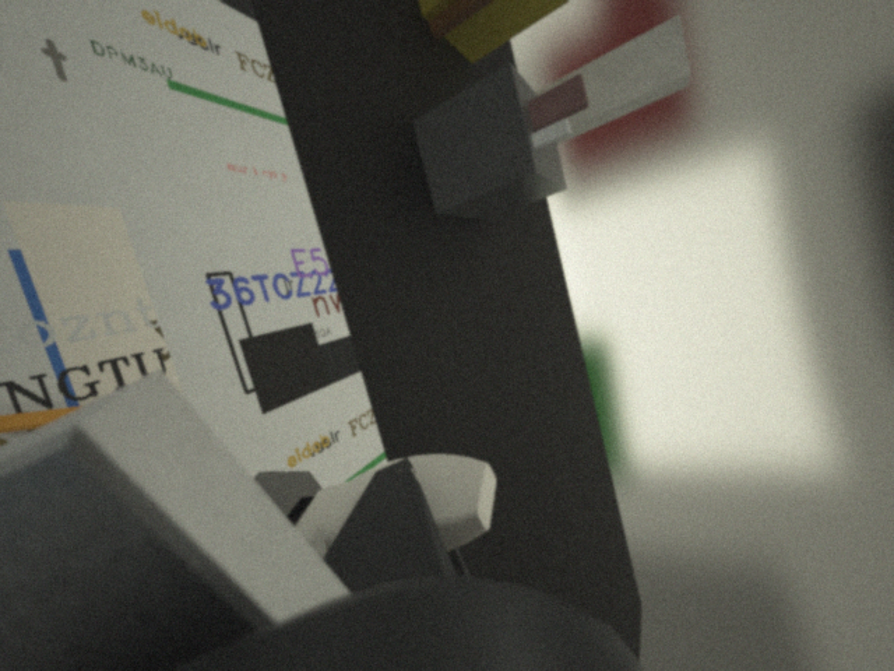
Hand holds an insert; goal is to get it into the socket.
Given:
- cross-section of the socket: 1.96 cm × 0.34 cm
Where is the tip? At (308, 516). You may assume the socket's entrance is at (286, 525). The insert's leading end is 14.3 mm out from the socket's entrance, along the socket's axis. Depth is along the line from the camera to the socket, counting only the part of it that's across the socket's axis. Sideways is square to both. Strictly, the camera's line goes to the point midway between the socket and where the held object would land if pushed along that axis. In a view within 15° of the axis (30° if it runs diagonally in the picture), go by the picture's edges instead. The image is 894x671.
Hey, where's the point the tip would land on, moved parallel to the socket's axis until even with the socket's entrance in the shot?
(269, 513)

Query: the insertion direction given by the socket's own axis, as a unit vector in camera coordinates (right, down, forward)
[-0.85, 0.19, 0.49]

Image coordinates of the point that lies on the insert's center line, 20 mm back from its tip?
(380, 507)

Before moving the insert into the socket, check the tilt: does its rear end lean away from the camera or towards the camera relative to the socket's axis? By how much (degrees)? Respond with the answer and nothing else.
2° away

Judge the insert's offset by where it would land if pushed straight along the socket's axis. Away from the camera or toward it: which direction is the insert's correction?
Away from the camera.

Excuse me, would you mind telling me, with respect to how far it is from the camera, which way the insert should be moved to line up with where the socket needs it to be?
Farther from the camera

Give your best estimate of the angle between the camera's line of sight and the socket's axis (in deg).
37

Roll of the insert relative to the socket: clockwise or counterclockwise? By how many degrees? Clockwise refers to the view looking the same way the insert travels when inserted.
0°

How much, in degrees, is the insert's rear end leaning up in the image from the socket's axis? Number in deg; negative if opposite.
8

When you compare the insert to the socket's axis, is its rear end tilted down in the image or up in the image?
up

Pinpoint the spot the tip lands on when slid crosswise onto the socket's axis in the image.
(325, 530)
